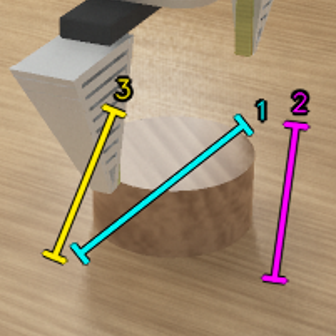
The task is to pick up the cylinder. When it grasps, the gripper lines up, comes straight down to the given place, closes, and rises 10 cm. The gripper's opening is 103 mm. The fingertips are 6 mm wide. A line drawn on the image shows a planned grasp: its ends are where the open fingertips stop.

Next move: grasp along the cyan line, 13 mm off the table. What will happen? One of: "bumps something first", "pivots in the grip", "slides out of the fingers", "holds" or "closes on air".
holds
